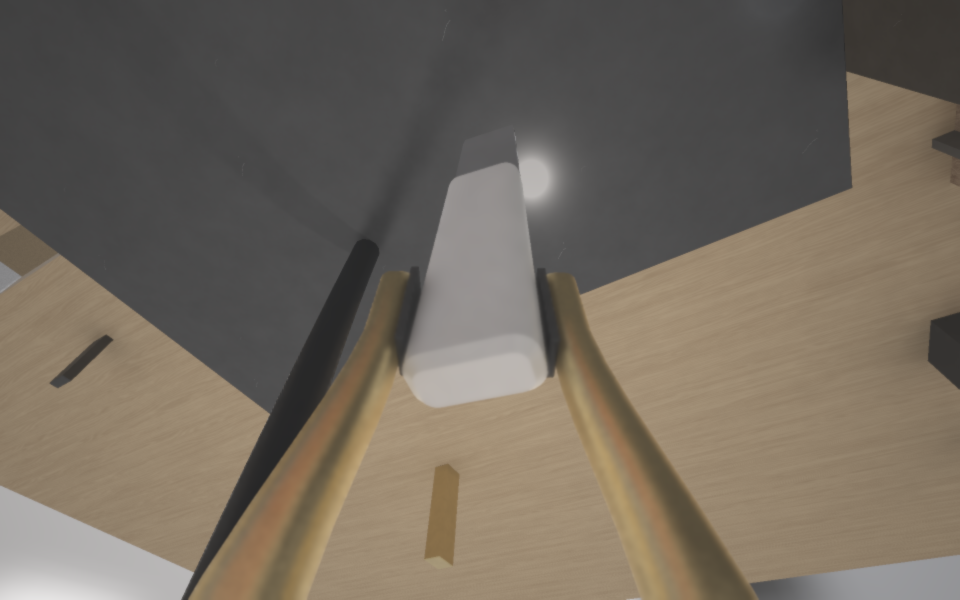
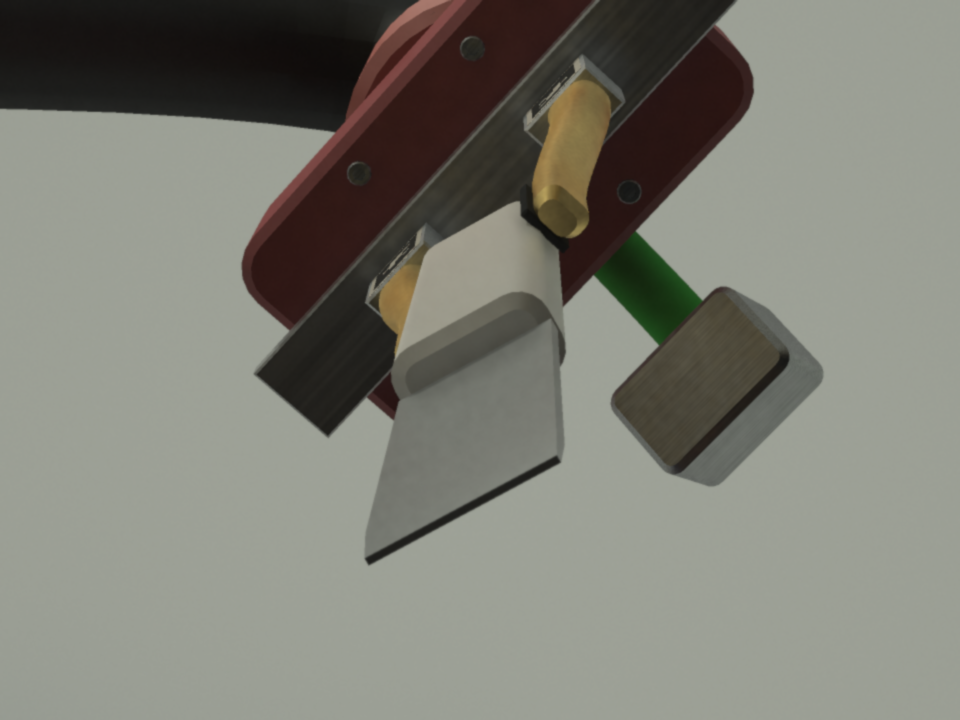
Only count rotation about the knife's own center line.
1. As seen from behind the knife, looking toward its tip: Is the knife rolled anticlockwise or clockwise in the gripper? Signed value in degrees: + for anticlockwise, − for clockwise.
18
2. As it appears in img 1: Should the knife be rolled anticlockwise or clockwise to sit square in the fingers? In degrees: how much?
clockwise, 18 degrees
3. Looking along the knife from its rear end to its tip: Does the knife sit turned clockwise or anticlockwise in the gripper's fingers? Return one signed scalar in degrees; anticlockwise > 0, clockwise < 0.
18
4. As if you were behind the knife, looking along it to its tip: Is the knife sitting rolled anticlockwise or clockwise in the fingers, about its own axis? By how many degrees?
anticlockwise, 18 degrees
